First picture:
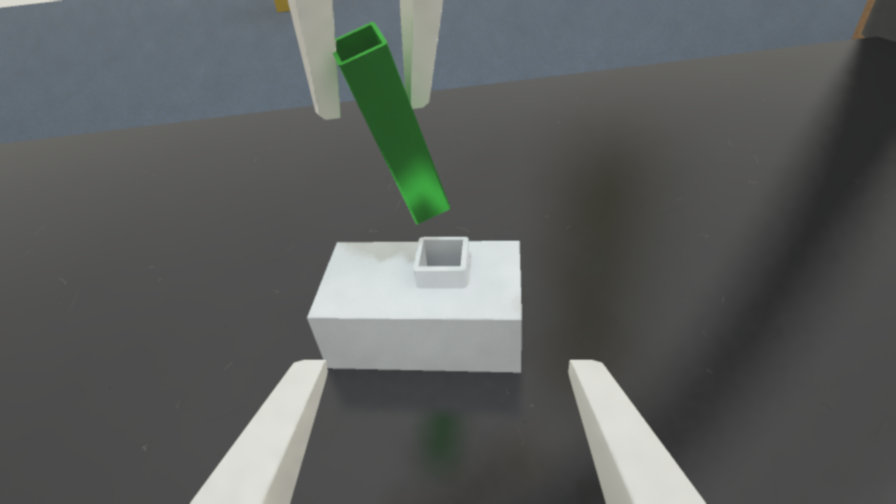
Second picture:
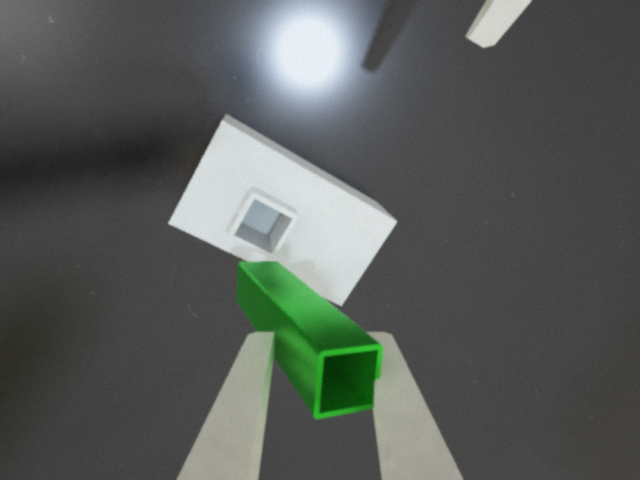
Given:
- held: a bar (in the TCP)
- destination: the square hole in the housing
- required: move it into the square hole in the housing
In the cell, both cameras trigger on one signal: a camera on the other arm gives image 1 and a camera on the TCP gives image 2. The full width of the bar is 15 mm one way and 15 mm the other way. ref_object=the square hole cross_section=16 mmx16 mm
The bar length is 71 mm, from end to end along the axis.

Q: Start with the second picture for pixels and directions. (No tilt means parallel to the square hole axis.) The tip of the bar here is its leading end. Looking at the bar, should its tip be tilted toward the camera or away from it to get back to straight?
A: toward
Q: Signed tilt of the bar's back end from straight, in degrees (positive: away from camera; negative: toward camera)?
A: -7°
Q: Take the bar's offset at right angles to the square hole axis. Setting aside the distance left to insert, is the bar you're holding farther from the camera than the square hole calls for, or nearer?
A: Farther
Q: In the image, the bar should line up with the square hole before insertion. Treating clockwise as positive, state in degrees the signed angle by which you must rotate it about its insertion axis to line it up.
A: +24°
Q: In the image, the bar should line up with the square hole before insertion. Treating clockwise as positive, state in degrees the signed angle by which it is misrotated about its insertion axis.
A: -24°
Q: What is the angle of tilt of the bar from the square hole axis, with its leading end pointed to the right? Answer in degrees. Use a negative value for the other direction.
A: -15
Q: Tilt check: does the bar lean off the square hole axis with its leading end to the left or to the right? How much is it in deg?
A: Left, 15°
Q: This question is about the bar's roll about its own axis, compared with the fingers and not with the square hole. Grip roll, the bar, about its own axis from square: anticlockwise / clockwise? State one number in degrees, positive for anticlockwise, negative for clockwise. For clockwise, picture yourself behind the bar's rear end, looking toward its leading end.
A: -5
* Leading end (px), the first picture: (427, 204)
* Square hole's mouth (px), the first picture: (441, 252)
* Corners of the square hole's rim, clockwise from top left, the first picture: (423, 239), (463, 239), (460, 266), (418, 266)
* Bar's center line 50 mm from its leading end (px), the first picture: (382, 102)
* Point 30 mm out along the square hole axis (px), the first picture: (433, 187)
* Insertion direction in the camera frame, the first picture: [0.08, 0.76, 0.65]
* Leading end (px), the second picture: (257, 281)
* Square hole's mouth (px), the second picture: (263, 226)
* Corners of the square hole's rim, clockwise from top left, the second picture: (254, 198), (293, 218), (271, 254), (233, 235)
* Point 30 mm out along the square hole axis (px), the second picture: (266, 258)
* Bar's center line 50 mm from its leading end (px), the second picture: (310, 339)
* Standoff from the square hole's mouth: 11.6 mm
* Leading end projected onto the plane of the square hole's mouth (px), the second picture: (257, 268)
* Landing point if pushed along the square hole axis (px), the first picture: (430, 227)
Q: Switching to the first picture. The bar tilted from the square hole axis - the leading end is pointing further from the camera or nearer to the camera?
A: Further
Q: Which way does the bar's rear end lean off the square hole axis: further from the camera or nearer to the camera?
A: Nearer
